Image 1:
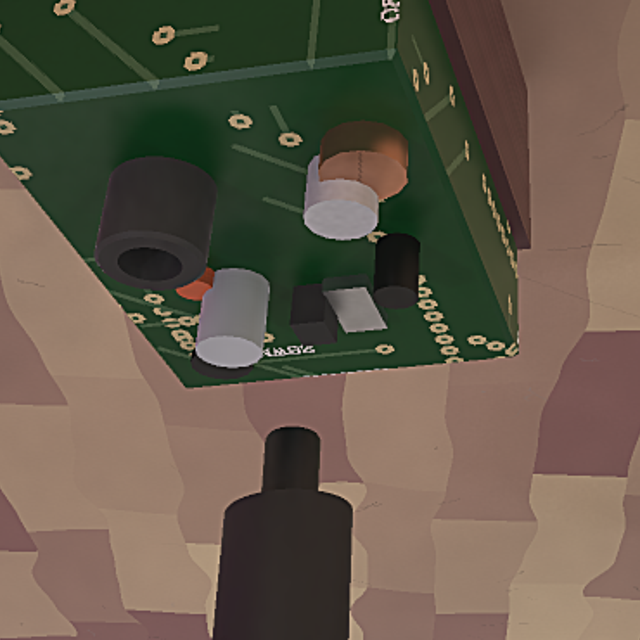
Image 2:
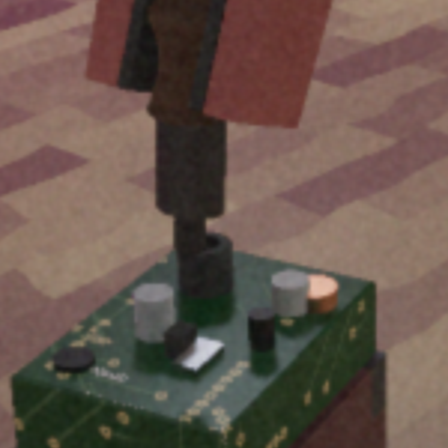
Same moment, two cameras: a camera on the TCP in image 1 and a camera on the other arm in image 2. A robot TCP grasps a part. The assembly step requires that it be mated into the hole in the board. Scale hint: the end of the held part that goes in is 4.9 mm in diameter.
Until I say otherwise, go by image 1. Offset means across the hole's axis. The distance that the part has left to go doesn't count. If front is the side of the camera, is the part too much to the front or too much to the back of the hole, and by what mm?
Too much to the back, 13.0 mm.

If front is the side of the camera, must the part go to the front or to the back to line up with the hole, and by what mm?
To the front, 13.0 mm.

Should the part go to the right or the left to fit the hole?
It should go to the left.

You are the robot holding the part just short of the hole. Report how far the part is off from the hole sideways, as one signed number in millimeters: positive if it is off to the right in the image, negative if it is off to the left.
+14.2 mm

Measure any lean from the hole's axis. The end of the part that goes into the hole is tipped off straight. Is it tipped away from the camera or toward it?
away

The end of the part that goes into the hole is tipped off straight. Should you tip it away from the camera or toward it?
toward

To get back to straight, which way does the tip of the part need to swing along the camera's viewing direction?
Toward the camera
